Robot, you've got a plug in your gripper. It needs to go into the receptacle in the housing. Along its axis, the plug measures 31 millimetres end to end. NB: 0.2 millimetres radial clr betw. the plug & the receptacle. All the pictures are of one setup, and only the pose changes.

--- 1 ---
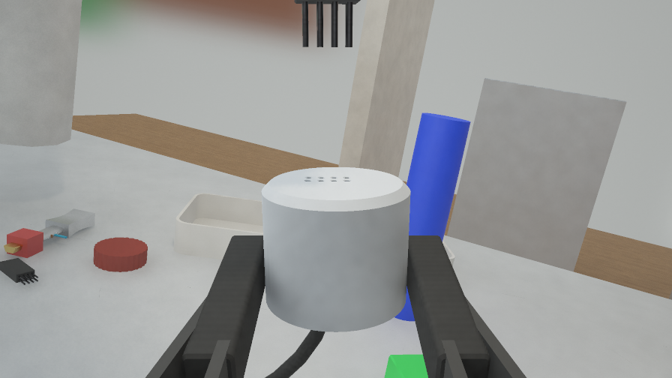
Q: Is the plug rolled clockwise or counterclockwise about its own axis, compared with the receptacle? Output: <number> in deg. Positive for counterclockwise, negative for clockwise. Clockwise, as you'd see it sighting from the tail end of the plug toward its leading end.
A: +5
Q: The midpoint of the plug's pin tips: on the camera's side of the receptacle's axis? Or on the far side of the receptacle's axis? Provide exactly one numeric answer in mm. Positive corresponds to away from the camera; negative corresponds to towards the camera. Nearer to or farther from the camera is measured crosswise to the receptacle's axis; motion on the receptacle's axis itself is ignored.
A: -4.4
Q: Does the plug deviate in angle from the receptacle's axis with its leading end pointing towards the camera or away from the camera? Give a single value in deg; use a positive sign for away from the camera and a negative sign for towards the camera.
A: 0
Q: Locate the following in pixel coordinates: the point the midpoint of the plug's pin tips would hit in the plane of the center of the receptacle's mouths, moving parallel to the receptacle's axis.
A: [327, 184]
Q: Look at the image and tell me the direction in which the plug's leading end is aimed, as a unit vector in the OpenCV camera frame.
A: [0.00, 0.96, 0.27]

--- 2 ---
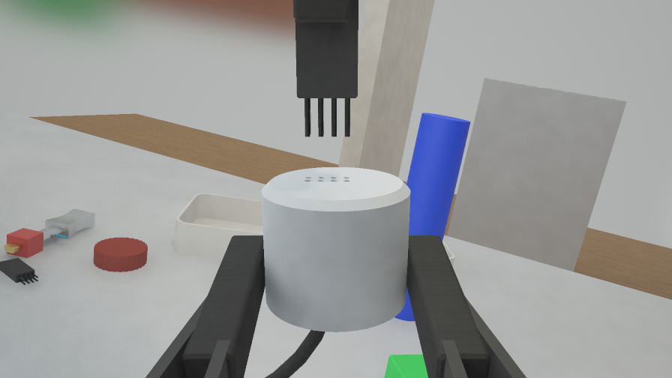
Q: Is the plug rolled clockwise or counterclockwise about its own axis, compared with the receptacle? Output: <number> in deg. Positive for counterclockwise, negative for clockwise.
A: 0
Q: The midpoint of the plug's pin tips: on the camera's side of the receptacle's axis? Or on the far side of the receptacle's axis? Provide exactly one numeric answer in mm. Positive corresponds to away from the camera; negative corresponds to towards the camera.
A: 0.0
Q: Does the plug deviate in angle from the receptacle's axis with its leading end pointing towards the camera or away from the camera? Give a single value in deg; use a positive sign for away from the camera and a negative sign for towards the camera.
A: 0
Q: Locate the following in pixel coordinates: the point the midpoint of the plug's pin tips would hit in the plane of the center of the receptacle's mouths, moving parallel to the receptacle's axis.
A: [327, 178]
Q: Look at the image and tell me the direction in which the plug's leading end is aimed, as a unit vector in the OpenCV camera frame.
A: [0.00, 0.97, 0.26]

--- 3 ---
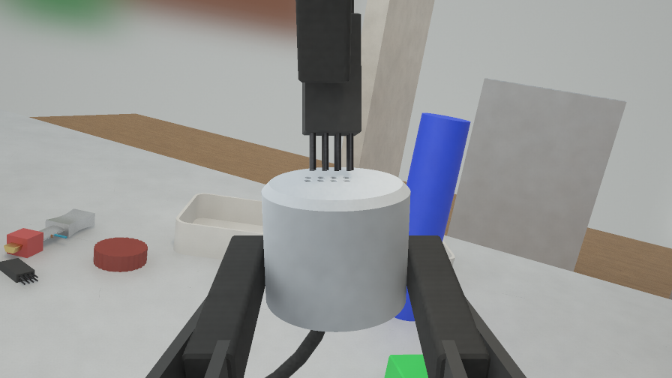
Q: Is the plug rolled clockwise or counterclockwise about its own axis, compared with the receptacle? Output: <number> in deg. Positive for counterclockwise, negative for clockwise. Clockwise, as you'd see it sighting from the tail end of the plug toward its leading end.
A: +10
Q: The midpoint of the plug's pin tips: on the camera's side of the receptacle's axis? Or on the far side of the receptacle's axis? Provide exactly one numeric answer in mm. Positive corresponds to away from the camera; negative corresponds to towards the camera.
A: +1.7
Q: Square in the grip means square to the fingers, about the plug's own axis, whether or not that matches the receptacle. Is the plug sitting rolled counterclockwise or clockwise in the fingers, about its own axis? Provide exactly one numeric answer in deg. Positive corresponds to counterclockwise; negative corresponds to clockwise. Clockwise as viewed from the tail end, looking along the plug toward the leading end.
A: +13
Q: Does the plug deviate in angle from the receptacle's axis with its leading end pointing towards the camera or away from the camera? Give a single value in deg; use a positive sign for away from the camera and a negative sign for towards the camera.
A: -16
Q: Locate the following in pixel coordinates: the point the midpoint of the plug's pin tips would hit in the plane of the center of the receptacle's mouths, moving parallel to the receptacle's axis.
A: [331, 176]
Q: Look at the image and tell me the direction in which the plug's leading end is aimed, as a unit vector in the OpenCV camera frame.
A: [0.00, 1.00, -0.02]

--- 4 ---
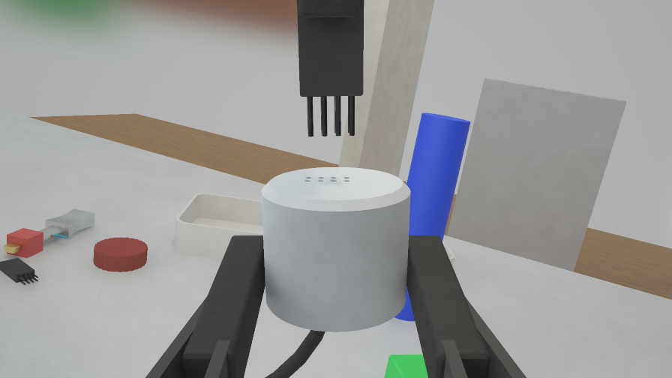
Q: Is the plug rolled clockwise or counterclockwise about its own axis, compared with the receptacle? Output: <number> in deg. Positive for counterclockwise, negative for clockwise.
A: +5
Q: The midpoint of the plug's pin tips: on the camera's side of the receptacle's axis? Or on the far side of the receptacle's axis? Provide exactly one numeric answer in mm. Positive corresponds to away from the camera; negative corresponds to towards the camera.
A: -3.3
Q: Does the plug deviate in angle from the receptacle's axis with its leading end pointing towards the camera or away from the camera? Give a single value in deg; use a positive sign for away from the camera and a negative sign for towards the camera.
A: +3
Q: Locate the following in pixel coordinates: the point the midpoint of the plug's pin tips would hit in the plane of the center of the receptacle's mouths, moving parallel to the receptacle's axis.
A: [331, 183]
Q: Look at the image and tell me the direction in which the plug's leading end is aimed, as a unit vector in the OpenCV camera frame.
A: [0.01, 0.95, 0.31]

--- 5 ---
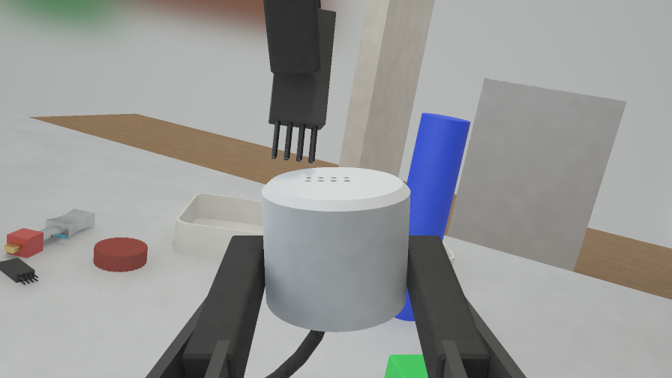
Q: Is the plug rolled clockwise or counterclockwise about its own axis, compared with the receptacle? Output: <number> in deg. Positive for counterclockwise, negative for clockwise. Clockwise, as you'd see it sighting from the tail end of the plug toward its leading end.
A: +10
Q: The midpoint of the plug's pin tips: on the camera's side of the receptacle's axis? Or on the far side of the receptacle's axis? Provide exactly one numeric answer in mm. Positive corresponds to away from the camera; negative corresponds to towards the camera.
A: +3.6
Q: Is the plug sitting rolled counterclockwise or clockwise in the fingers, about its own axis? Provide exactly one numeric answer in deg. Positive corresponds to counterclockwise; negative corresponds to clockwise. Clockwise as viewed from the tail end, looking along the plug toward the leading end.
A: +8
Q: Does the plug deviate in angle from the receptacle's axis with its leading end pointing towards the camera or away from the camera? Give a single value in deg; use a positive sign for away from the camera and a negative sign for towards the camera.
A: -19
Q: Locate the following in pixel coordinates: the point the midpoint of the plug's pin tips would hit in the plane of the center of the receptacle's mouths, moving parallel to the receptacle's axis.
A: [293, 175]
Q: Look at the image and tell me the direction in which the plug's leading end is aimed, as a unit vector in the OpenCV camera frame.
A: [-0.09, 0.99, -0.08]
